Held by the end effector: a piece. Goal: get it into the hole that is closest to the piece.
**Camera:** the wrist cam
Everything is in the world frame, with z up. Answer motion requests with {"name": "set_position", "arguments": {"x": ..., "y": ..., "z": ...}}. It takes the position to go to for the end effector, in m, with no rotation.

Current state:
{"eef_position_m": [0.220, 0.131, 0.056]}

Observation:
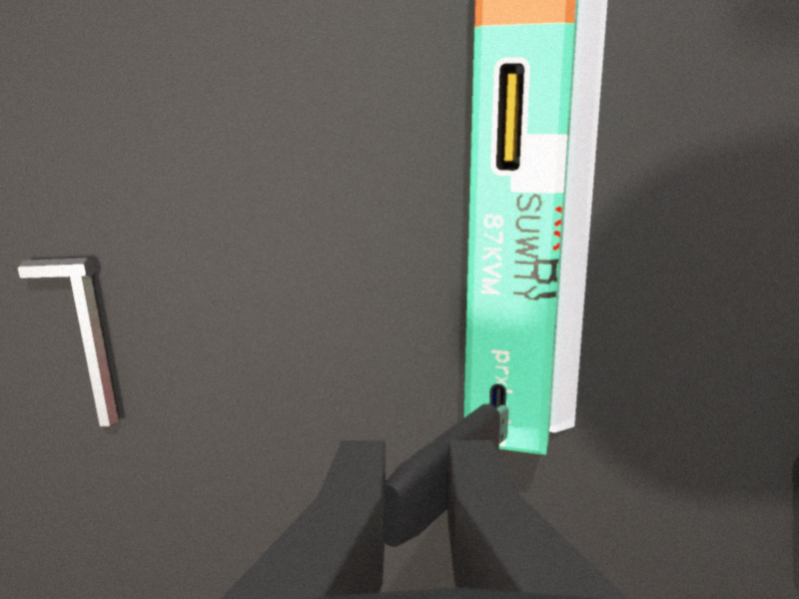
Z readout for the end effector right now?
0.056 m
